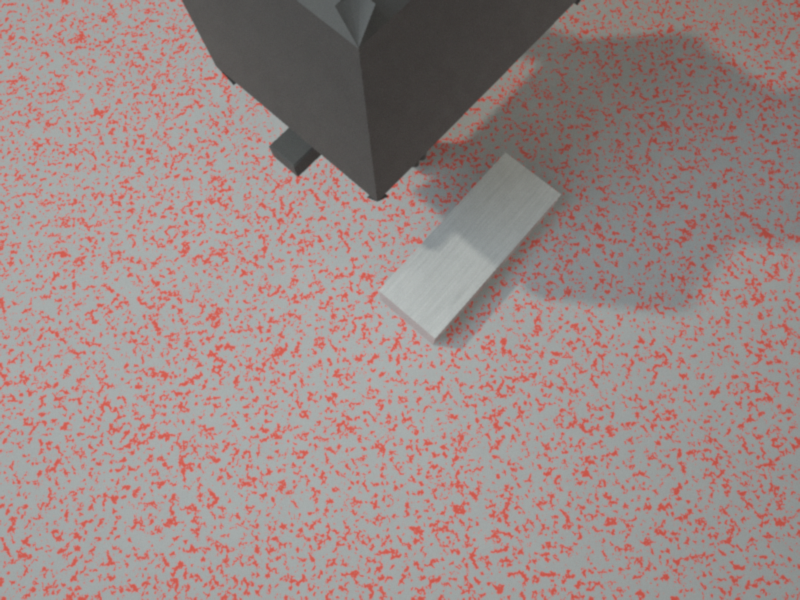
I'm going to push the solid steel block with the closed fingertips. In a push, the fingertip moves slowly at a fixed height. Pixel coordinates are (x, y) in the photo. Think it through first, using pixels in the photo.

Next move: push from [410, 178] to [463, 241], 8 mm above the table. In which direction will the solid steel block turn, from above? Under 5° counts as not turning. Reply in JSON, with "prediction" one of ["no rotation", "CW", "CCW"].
Center of mass: [469, 247]
Looking along the push, its line passes 1 mm right of the center of mass.
That leaves almost no lever to turn it.
Answer: {"prediction": "no rotation"}
